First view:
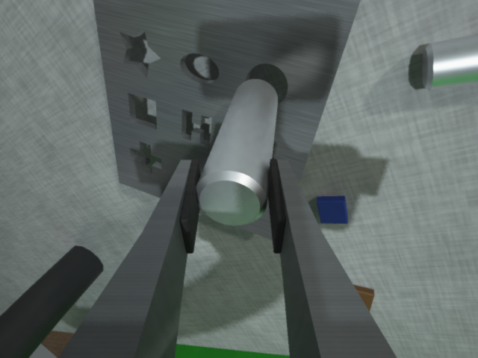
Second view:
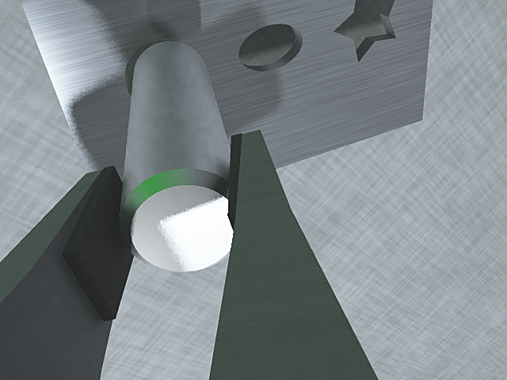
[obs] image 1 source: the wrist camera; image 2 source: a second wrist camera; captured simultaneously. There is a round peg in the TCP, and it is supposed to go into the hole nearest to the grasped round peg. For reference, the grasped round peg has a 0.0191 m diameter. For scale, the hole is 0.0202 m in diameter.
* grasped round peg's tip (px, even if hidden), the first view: (256, 99)

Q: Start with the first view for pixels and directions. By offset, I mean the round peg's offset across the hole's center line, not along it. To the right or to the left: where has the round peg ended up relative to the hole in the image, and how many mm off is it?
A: To the left, 2 mm

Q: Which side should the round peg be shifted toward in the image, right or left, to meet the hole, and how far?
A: Right, 2 mm
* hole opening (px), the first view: (266, 86)
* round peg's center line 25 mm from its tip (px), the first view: (249, 126)
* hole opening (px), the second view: (161, 77)
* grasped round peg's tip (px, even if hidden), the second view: (171, 76)

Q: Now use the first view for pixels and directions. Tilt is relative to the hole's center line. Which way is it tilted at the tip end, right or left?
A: left
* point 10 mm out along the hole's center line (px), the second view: (170, 89)

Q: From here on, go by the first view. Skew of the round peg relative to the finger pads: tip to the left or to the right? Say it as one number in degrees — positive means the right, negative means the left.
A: 8
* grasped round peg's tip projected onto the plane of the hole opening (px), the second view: (162, 65)
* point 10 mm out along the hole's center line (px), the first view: (259, 93)

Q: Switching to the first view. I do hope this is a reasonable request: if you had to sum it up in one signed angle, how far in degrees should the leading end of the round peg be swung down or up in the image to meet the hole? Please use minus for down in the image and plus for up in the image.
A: -3°

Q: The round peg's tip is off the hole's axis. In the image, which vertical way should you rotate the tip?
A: Down
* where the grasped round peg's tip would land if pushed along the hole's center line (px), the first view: (262, 92)
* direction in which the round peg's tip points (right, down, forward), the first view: [0.15, -0.60, 0.79]

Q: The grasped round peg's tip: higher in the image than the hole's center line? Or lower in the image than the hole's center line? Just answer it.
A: lower

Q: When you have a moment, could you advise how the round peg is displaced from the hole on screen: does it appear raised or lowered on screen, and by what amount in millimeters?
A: Lowered, 3 mm
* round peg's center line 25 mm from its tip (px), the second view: (174, 114)

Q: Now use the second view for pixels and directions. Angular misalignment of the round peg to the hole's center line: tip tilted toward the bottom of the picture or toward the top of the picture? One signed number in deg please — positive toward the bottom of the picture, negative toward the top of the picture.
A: 0
